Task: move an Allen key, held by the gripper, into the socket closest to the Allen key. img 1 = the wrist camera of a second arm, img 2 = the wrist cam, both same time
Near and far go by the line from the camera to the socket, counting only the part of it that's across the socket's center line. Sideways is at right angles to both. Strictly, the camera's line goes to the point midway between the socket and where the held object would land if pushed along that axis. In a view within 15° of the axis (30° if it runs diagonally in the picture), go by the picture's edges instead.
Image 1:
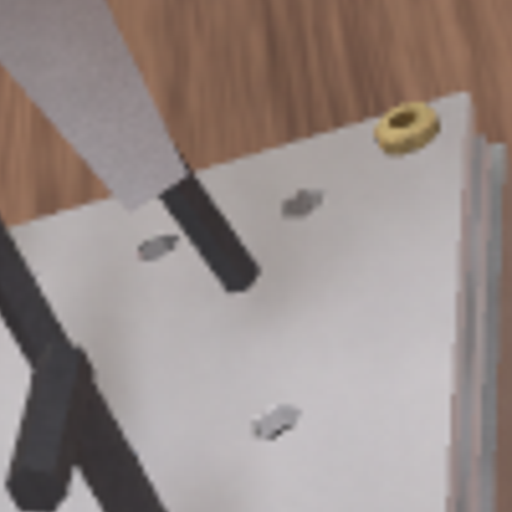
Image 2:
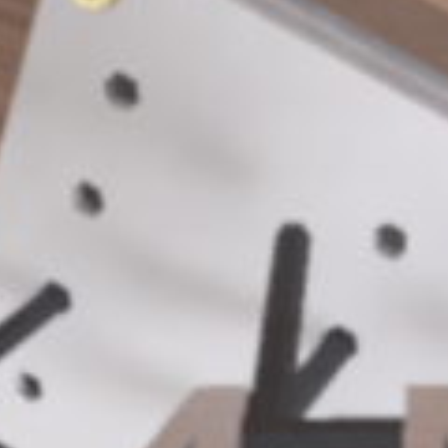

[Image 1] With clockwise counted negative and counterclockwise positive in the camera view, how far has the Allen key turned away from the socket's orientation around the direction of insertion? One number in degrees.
+24°
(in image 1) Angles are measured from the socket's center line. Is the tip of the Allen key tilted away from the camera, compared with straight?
Yes
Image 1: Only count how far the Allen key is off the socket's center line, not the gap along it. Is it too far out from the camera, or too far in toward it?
Too far out from the camera, 7.7 mm.
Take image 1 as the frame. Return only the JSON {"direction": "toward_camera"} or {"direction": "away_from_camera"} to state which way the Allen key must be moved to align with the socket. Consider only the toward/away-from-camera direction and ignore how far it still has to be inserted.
{"direction": "toward_camera"}
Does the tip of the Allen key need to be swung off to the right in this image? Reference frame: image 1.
No.
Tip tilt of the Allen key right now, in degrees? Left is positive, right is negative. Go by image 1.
-7°
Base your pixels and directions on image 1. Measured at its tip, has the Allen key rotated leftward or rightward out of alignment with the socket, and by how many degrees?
Rightward, 7°
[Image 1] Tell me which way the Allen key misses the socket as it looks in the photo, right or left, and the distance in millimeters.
Right, 2.9 millimeters
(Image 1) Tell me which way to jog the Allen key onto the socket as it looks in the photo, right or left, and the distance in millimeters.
Left, 2.9 millimeters
